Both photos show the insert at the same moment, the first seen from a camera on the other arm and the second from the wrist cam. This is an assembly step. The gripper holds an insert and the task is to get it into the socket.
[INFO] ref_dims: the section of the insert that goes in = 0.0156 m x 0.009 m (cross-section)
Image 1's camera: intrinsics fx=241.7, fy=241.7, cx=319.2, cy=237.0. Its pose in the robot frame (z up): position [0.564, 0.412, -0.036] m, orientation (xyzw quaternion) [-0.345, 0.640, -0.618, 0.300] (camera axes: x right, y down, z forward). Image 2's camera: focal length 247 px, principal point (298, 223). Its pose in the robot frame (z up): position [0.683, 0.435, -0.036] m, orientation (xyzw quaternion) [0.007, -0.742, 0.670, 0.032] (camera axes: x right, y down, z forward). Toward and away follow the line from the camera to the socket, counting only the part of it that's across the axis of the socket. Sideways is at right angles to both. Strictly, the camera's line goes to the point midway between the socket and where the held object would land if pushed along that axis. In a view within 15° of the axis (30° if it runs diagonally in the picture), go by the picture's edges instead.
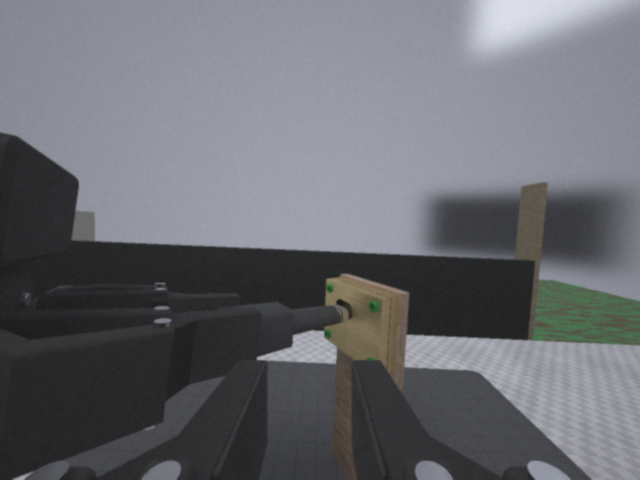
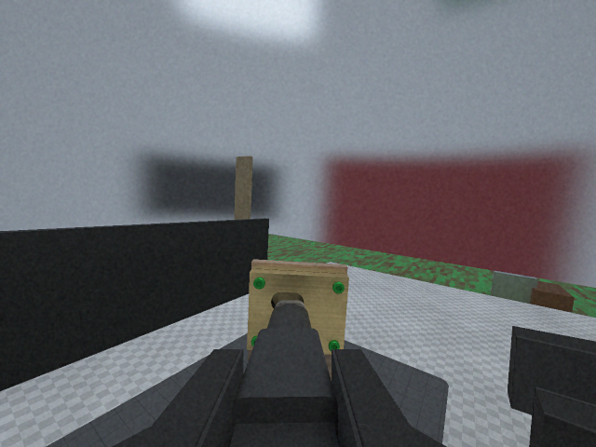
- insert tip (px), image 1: (340, 312)

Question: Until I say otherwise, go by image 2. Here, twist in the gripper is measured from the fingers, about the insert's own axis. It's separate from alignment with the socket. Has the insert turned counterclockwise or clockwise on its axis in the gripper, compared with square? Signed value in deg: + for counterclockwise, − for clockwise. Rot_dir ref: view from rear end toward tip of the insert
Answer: 0.0
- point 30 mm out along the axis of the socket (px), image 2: (284, 332)
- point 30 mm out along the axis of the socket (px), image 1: (304, 317)
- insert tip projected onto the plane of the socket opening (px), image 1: (345, 312)
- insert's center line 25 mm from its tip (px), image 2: (289, 332)

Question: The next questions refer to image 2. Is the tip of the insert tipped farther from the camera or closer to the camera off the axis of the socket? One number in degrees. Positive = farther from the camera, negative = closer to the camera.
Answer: 2.0

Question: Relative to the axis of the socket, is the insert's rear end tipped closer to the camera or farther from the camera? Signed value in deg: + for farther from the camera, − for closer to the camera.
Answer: -2.0
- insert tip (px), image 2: (290, 308)
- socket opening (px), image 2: (287, 302)
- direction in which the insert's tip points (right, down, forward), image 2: [-0.02, -0.07, 1.00]
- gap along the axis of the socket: 3.6 mm

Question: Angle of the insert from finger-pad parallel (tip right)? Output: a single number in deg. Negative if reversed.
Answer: -1.0

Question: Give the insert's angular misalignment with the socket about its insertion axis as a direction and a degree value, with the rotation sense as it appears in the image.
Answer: anticlockwise 3.2 deg

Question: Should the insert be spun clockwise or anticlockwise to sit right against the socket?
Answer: clockwise
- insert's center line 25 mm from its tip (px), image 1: (308, 318)

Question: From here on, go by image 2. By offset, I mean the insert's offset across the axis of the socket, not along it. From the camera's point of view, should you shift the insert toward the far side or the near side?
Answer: The near side

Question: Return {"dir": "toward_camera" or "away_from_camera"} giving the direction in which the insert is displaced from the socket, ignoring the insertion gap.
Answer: {"dir": "away_from_camera"}
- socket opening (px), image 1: (343, 309)
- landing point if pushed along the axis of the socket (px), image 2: (290, 305)
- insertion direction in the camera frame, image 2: [0.01, -0.10, 0.99]
